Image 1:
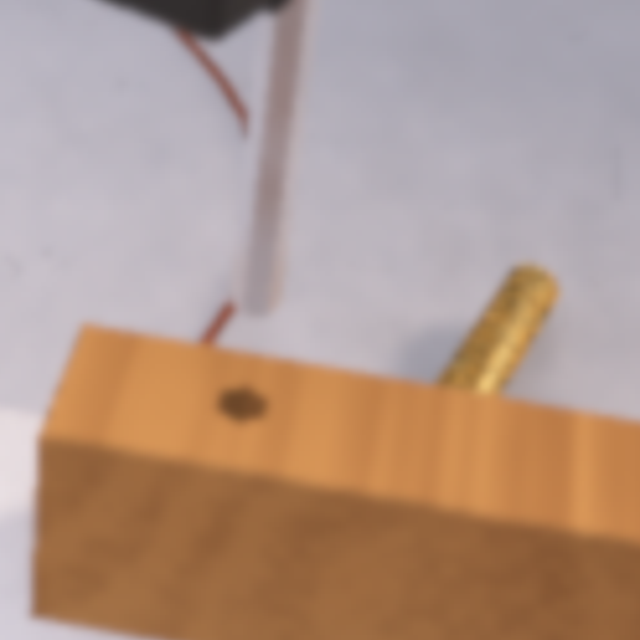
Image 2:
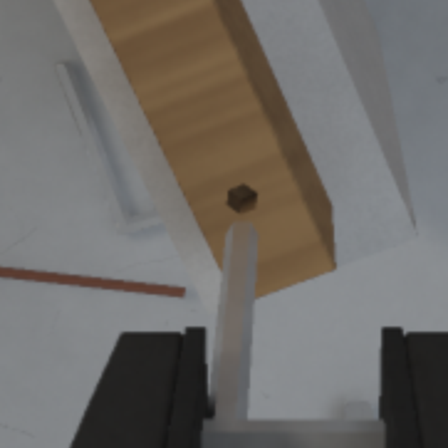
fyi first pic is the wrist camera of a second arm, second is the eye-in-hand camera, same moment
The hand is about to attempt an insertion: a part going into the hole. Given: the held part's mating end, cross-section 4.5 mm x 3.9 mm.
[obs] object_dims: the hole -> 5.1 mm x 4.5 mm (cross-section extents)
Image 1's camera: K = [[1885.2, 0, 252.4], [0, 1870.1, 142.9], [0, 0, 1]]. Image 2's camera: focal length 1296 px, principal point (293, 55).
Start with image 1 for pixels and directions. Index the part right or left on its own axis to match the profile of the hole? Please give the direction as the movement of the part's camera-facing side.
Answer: right
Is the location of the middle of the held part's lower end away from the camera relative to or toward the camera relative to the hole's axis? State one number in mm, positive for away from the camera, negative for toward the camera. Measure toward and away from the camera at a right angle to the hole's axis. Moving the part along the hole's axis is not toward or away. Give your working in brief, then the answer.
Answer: Image 1: tip at (254, 304), hole at (242, 404)
Image 2: tip at (242, 233), hole at (242, 199)
Let g be the gap along the axis, d the offset away from image 1's camera, and s the offset to the right in image 1
s ≈ 0.1 mm
In image 1 it looks 8.6 mm out along the axis: 0.76 g + 0.65 d = 8.6
In image 2 it looks 0.4 mm across the axis (right is positive): -0.84 d - 0.54 s = 0.4
Solving: g = 11.8 mm, d = -0.5 mm
Final answer: -0.5
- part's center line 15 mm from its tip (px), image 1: (272, 159)
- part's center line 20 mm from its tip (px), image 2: (236, 306)
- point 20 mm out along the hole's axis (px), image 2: (236, 263)
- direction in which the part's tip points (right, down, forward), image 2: [0.00, -0.33, 0.94]
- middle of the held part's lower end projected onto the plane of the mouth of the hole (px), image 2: (245, 197)
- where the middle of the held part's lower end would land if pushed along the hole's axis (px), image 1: (242, 408)
